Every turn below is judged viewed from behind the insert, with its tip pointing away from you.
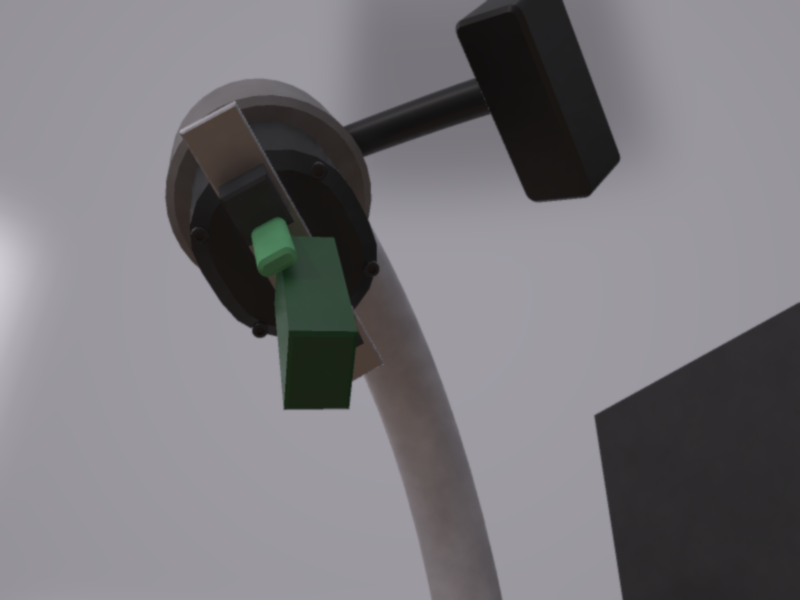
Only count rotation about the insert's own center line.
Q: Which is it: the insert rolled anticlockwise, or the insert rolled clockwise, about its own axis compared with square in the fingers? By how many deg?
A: Anticlockwise, 32 degrees
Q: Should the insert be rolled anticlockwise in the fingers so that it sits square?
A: No
